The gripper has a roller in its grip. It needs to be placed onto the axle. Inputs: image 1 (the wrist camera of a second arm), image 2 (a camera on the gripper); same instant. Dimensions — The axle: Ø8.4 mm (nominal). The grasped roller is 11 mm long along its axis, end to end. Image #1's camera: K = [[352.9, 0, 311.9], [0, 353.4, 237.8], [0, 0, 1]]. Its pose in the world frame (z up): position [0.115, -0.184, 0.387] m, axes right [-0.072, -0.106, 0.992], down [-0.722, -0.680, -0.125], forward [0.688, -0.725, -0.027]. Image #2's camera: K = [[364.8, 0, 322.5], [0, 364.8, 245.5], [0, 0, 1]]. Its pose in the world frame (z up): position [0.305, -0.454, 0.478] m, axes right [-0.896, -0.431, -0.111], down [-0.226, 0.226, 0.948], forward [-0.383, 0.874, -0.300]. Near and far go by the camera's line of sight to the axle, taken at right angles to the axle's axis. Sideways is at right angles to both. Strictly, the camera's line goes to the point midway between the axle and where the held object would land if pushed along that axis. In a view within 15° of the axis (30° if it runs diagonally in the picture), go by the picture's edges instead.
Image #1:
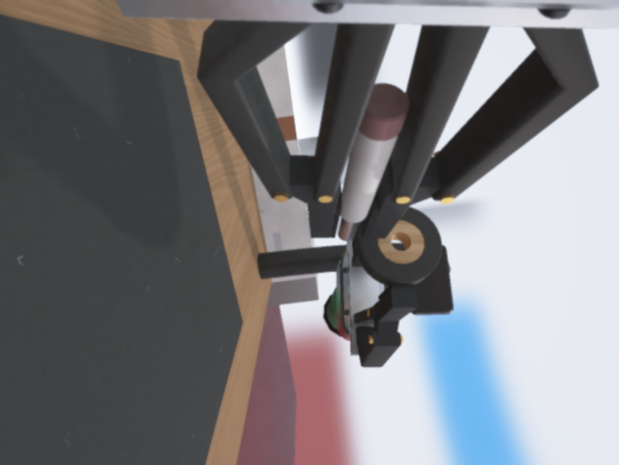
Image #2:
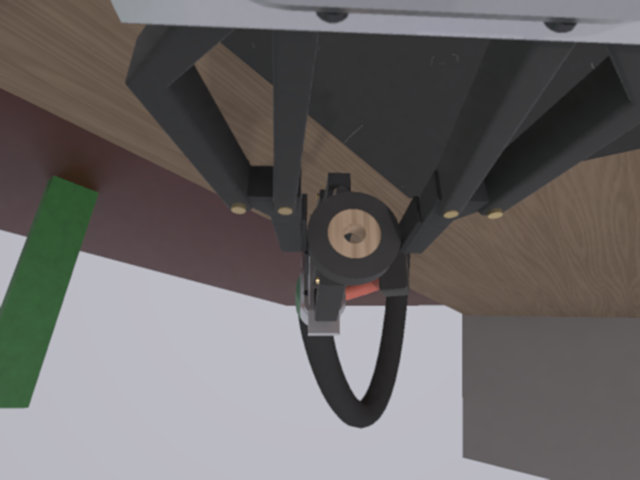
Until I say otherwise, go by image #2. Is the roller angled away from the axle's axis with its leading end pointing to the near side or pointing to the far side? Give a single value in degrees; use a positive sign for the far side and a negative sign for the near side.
2
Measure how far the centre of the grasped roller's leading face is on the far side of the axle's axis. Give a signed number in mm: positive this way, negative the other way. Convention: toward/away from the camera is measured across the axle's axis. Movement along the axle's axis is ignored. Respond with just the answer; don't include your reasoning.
-25.1
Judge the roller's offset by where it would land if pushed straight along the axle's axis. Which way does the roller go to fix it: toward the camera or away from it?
Away from the camera, 25.1 mm.
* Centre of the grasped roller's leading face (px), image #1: (401, 241)
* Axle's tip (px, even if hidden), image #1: (345, 234)
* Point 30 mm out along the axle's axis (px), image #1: (339, 254)
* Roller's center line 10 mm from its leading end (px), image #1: (396, 248)
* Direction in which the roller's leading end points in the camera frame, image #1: [0.00, -0.35, -0.94]
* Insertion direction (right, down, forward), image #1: [0.02, -0.37, -0.93]
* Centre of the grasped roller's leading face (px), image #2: (351, 242)
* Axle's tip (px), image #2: (342, 192)
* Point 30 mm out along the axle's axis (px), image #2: (351, 154)
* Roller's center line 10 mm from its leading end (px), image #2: (353, 234)
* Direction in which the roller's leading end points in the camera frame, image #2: [-0.06, 0.36, 0.93]
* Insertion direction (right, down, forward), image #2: [-0.07, 0.38, 0.92]
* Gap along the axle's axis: 0.7 mm
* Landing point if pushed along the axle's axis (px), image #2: (350, 243)
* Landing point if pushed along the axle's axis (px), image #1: (401, 241)
